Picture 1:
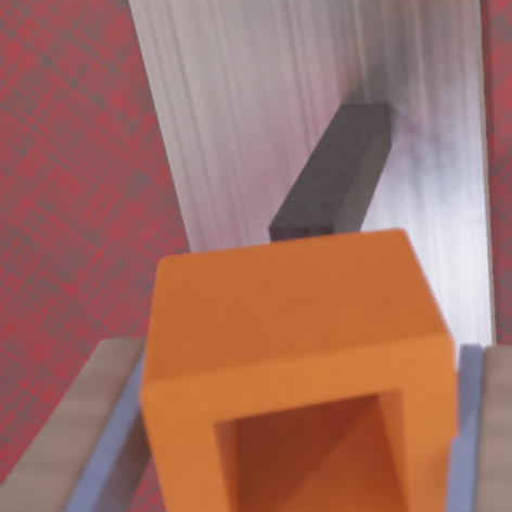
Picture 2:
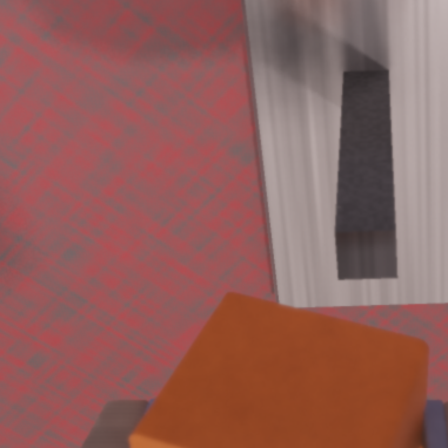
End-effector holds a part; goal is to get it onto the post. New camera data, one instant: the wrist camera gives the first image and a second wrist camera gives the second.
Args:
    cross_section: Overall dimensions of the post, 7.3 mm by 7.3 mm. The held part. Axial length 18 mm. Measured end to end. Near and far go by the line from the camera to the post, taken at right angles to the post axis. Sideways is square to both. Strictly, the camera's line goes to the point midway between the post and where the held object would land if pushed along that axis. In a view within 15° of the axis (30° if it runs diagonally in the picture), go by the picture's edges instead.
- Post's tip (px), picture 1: (305, 255)

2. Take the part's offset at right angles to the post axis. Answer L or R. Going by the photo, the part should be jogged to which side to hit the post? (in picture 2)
R
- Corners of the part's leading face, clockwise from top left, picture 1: (155, 255), (407, 224), (416, 408), (195, 450)
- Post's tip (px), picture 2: (366, 255)
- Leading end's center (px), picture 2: (326, 388)
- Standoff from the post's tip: 19 mm
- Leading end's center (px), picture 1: (299, 340)
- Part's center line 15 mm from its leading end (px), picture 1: (315, 447)

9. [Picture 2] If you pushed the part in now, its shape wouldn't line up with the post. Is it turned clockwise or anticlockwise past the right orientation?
It's turned clockwise past it.
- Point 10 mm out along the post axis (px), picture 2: (366, 314)
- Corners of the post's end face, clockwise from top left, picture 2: (334, 232), (396, 230), (397, 278), (337, 280)

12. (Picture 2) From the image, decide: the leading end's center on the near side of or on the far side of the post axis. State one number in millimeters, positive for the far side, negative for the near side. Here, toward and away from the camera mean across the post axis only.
2

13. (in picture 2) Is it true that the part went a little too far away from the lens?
Yes

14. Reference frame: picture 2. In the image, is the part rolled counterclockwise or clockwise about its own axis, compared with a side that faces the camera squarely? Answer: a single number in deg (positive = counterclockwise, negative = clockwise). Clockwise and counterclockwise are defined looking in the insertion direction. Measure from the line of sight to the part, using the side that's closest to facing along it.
18
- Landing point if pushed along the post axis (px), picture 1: (339, 241)

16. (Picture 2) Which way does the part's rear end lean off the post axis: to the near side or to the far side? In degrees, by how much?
Far side, 2 degrees
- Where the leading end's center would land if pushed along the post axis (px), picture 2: (332, 267)
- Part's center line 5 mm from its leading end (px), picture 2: (308, 427)

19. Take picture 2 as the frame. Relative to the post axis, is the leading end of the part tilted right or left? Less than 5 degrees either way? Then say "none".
Right

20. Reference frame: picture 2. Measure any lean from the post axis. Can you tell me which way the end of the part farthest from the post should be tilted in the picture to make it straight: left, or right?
Right
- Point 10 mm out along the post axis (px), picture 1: (282, 304)

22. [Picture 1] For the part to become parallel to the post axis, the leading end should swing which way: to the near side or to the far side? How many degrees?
Near side, 9 degrees

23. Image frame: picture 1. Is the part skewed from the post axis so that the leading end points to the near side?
No
